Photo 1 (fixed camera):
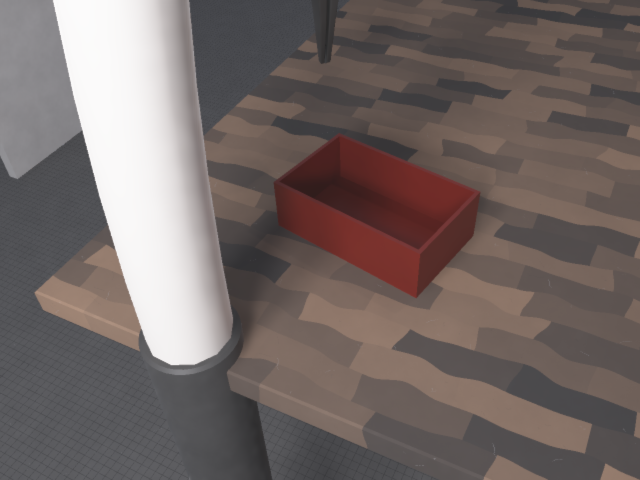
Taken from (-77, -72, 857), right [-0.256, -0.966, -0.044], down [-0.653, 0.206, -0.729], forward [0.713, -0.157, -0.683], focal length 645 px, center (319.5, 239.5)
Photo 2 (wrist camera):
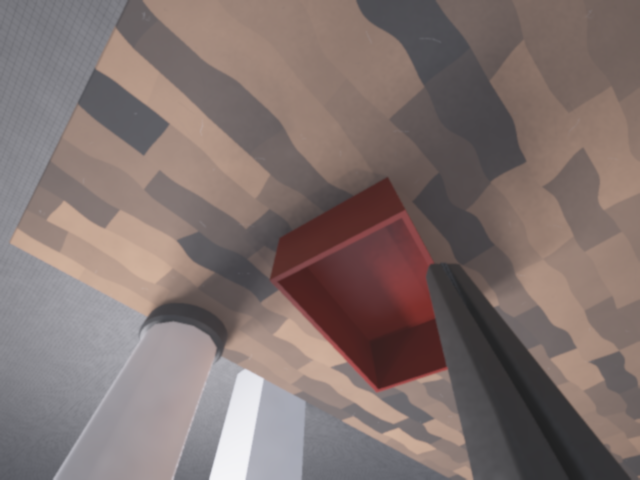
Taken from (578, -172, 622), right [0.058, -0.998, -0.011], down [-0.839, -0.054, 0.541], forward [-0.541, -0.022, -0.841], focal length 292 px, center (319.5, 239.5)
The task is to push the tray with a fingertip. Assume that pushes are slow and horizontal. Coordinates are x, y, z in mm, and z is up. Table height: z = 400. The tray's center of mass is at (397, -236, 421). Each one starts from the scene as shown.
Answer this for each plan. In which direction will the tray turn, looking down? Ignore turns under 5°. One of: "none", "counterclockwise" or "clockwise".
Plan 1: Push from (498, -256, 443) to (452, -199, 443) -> counterclockwise
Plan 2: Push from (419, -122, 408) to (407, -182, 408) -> clockwise
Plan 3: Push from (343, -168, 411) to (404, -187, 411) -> clockwise
